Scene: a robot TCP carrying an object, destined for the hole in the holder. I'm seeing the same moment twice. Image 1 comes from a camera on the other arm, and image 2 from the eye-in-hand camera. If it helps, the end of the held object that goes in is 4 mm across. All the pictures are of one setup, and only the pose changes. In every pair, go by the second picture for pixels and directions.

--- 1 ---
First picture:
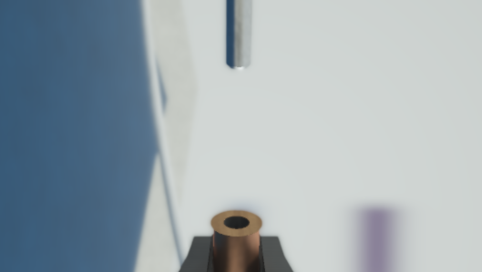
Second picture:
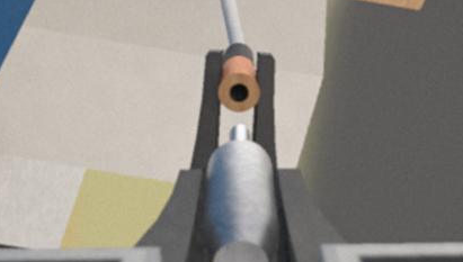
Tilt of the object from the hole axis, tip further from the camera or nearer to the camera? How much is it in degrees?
0 degrees
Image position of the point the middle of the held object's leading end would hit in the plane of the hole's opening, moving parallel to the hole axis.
(239, 92)

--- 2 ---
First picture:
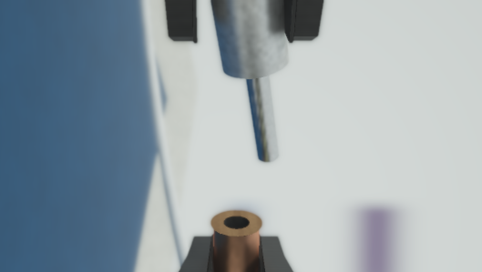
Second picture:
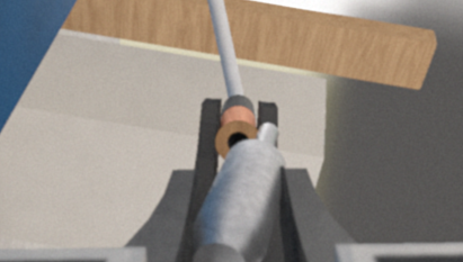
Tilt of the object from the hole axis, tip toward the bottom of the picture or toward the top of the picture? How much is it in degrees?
8 degrees up
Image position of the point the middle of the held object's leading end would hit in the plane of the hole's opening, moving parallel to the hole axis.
(266, 120)

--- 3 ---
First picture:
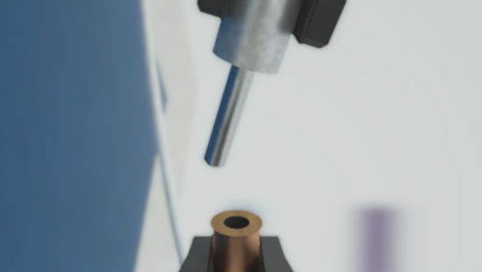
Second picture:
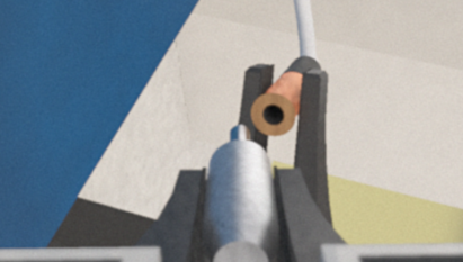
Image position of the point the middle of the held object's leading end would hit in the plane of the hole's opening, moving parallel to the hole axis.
(254, 114)
